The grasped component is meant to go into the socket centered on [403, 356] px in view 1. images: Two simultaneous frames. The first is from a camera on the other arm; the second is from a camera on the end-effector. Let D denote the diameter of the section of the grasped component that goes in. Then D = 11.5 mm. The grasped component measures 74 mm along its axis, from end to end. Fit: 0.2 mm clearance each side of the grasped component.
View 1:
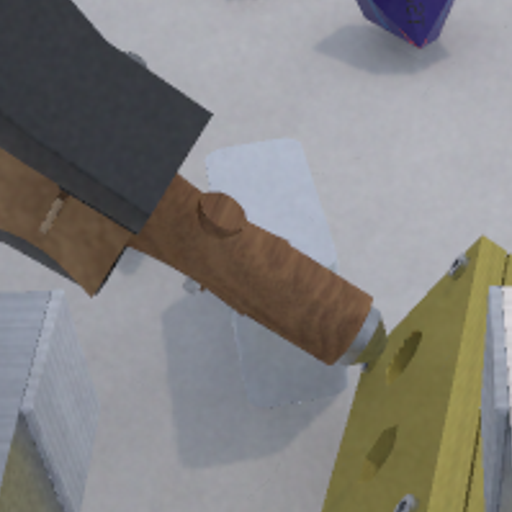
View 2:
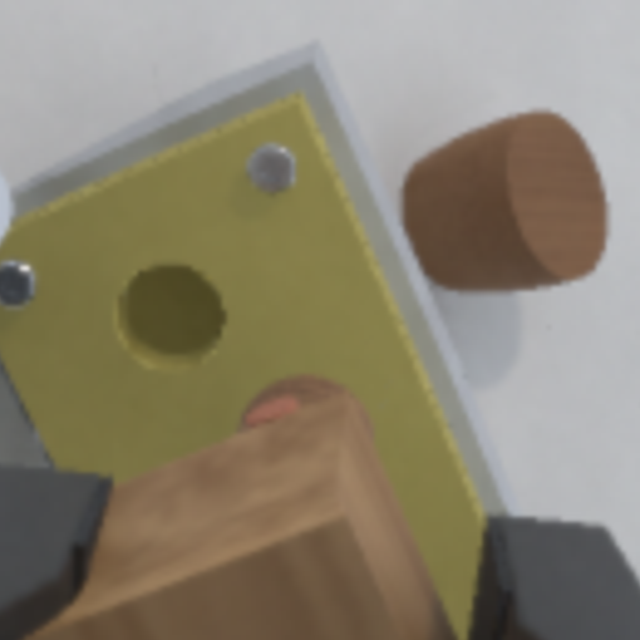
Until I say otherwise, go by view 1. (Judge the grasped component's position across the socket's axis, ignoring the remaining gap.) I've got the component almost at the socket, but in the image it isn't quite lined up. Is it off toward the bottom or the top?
bottom

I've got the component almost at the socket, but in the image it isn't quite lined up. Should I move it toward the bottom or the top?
top

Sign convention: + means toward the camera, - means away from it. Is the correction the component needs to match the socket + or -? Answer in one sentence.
The correction is -.

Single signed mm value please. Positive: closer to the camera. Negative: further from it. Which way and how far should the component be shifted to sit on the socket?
-18.1
